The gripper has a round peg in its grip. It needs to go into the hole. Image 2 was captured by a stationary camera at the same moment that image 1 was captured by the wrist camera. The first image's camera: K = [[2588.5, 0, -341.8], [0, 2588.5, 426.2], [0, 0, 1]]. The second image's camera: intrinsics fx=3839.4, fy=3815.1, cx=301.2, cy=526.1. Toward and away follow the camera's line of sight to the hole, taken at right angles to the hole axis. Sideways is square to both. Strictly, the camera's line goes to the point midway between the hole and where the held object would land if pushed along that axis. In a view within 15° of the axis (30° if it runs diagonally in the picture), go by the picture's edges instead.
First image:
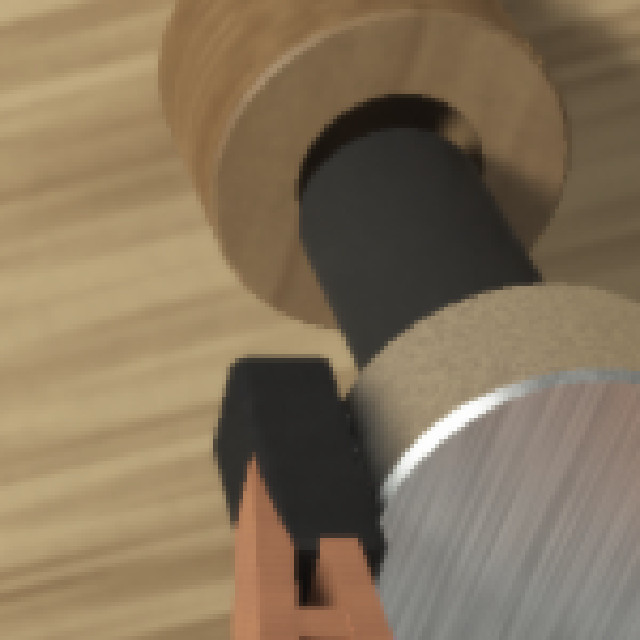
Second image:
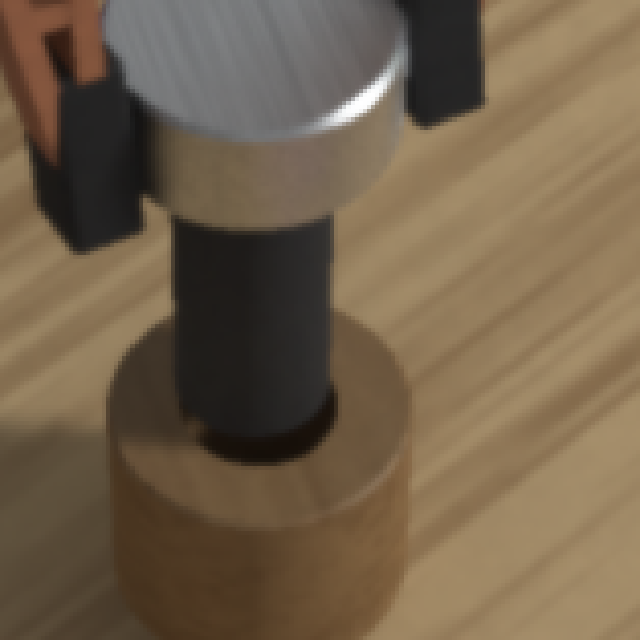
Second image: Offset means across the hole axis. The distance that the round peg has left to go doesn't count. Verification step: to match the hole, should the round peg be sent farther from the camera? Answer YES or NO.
NO
